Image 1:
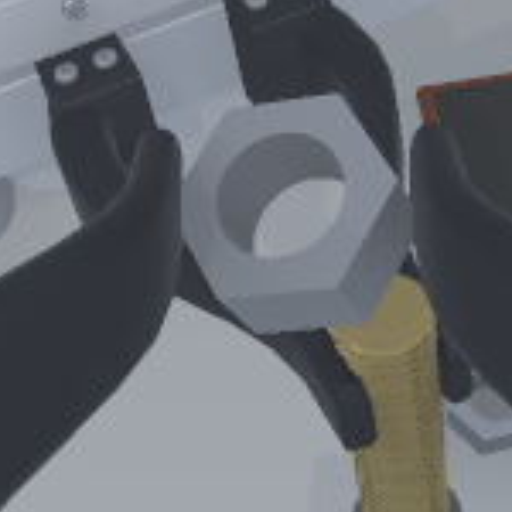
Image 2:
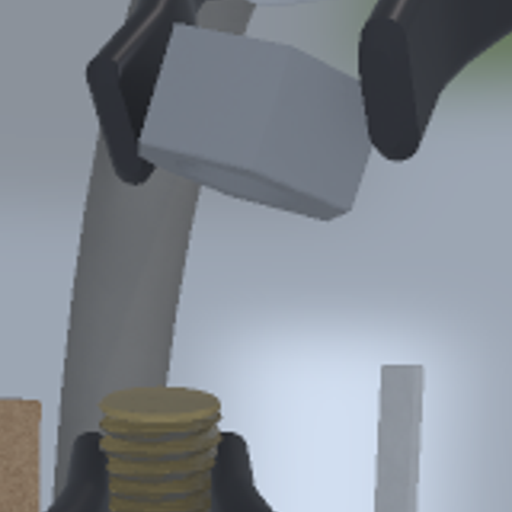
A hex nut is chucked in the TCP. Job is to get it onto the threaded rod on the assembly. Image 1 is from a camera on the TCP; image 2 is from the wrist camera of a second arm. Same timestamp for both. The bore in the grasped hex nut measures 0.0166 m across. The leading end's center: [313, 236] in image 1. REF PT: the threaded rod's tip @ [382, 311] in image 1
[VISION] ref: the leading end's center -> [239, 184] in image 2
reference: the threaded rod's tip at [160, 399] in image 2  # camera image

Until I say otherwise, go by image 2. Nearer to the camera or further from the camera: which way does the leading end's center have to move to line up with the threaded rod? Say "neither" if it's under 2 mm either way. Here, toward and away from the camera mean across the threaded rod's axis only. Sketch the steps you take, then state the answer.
Image 2: leading end at [239, 184], threaded rod at [160, 399]
Image 1: leading end at [313, 236], threaded rod at [382, 311]
Let g be the gap along the axis, d the offset away from image 2's camera, and s the offset to the right in image 2
s ≈ 9.4 mm
In image 2 it looks 25.8 mm out along the axis: 0.97 g + 0.24 d - 0.01 s = 25.8
In image 1 it looks 10.7 mm out along the axis: 0.61 g - 0.74 d - 0.28 s = 10.7
Solving: g = 25.9 mm, d = 3.3 mm
So: Nearer
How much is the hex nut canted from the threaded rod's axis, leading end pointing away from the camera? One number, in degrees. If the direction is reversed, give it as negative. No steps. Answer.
-11
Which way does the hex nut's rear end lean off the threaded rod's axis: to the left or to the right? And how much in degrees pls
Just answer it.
17° right
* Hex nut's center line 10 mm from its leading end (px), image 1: [288, 205]
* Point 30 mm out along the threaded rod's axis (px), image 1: [365, 172]
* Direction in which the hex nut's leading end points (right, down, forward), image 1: [0.31, 0.40, 0.86]
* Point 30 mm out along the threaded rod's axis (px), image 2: [160, 150]
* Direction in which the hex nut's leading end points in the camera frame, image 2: [-0.30, 0.94, 0.15]
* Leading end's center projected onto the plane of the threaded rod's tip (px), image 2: [234, 394]
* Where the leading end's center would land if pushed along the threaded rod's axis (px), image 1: [333, 352]
